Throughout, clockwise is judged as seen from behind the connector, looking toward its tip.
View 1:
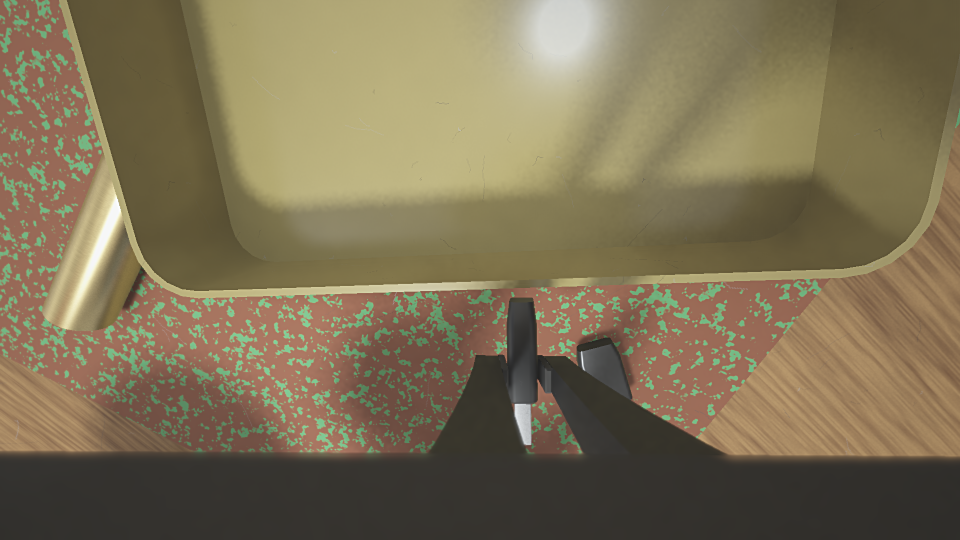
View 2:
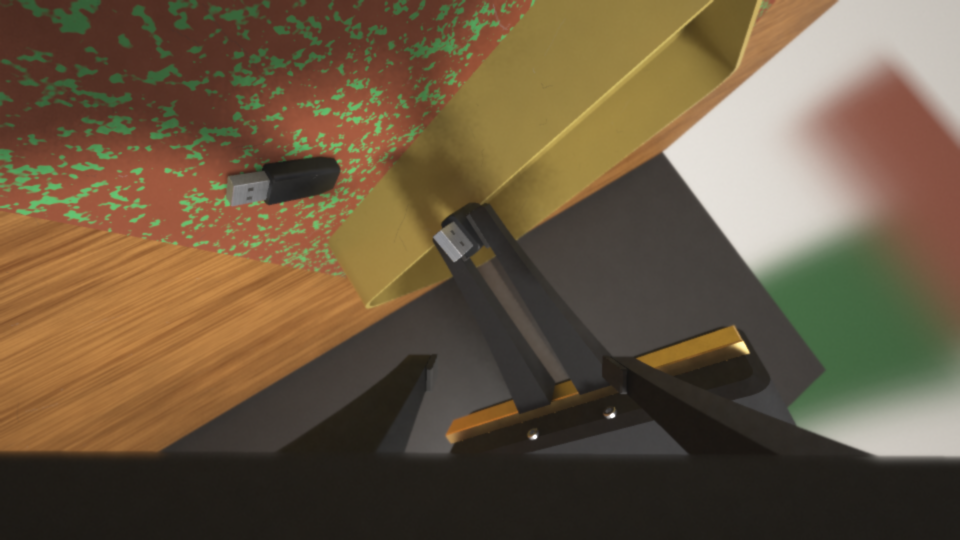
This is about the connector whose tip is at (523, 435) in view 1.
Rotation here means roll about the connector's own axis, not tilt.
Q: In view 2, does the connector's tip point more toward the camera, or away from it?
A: toward

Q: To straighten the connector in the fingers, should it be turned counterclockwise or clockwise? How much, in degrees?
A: counterclockwise, 7 deg
